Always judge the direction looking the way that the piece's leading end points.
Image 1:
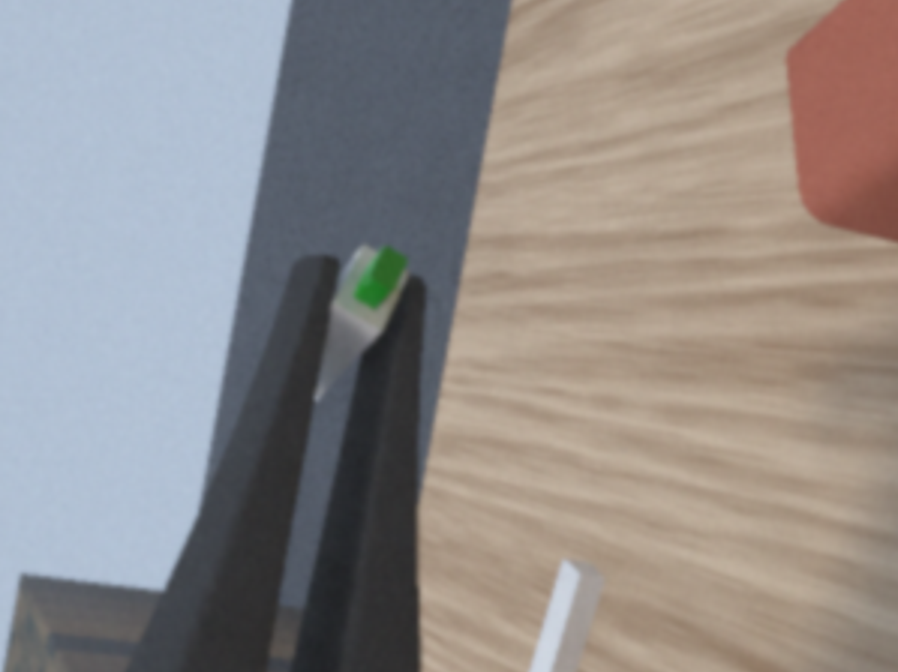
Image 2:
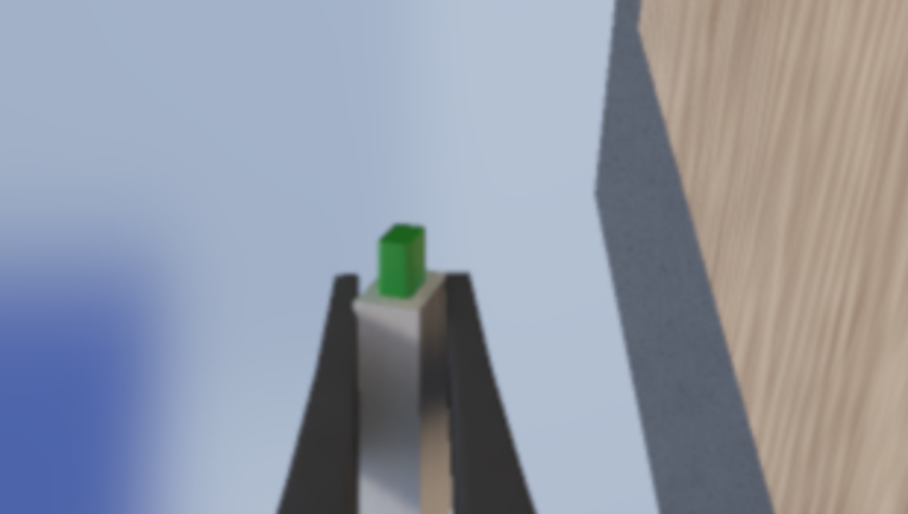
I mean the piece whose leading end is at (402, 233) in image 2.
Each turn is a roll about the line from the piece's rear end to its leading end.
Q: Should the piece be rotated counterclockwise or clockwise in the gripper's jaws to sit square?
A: clockwise

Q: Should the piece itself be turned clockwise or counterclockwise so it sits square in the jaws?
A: clockwise
